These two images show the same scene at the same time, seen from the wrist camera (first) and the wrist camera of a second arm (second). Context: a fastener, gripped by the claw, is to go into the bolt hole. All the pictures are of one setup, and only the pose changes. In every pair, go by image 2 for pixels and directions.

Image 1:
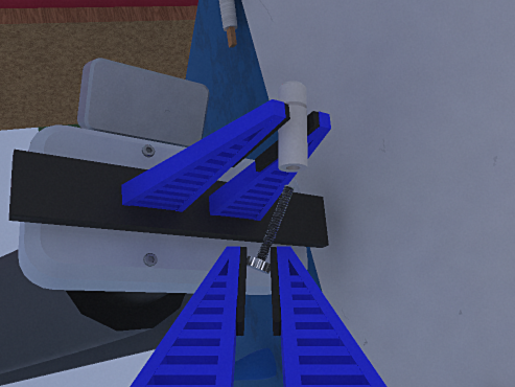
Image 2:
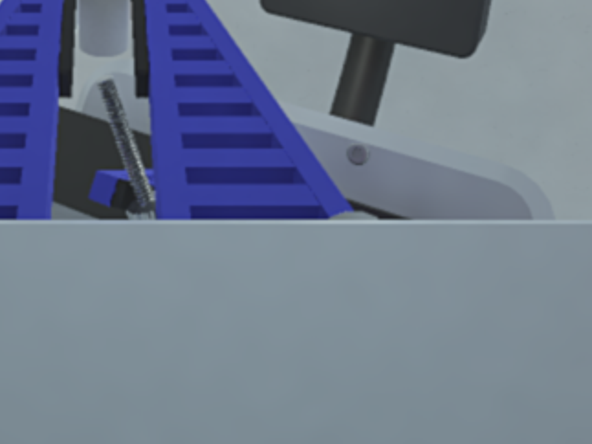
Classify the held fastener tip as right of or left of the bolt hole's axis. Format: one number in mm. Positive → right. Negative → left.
0.0
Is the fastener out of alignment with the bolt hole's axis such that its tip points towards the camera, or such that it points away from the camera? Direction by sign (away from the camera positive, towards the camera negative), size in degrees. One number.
11.6
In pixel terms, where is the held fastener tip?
x=104, y=78
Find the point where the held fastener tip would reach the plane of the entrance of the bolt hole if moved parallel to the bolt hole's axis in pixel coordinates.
x=104, y=50

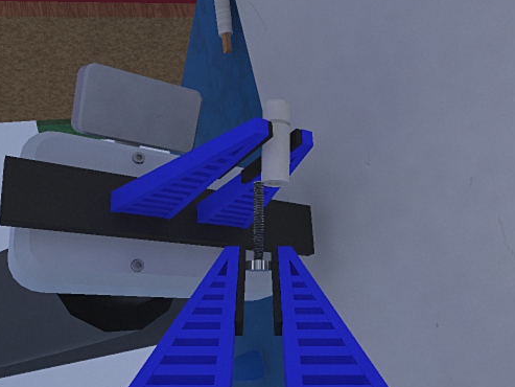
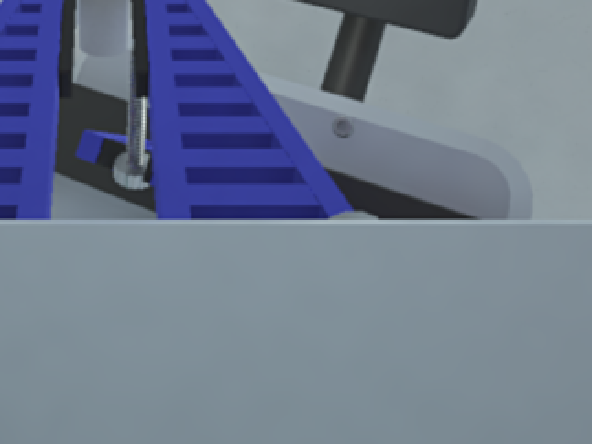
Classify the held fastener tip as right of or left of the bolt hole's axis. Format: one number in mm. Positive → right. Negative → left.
5.7
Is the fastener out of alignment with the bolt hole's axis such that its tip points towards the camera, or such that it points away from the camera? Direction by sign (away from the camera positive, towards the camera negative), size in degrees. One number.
-0.7
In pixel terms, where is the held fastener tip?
x=139, y=47
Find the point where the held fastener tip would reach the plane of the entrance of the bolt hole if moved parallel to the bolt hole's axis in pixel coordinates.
x=139, y=44

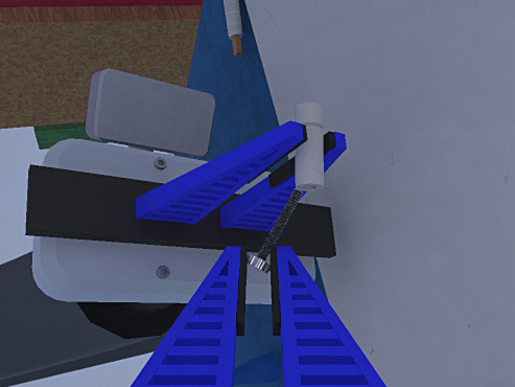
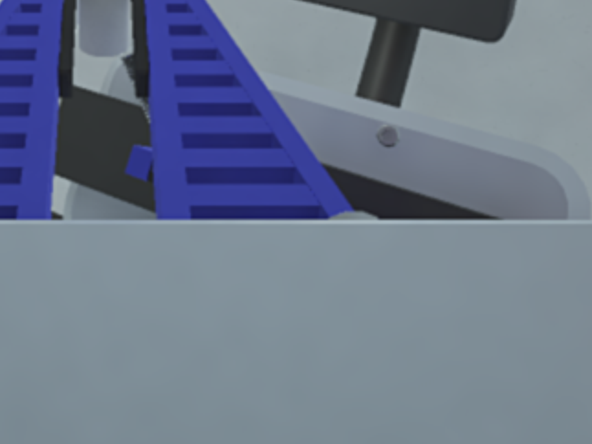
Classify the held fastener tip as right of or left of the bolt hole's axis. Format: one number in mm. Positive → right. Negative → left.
3.8
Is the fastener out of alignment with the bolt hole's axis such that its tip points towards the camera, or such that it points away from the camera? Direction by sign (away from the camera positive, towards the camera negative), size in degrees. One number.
15.5
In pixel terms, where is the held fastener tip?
x=127, y=53
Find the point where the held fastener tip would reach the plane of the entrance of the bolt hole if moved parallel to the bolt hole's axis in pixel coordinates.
x=127, y=45

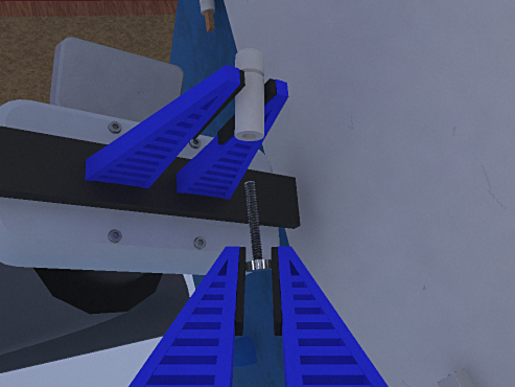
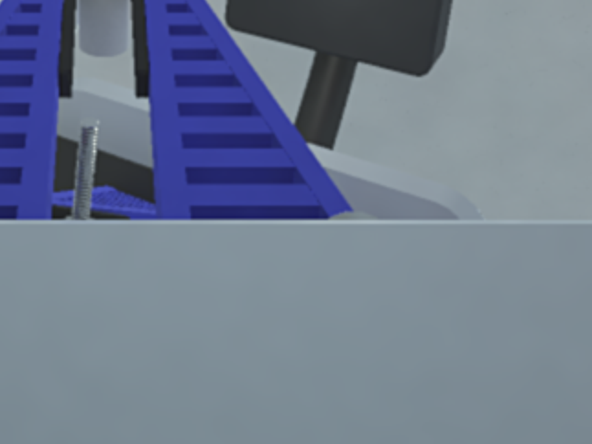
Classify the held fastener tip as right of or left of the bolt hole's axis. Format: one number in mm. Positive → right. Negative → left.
-2.2
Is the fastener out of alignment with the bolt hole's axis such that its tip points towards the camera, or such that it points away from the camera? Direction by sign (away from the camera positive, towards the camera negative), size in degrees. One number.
-3.6
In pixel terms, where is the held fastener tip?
x=90, y=122
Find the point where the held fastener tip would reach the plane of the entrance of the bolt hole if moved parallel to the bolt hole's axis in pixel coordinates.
x=89, y=56
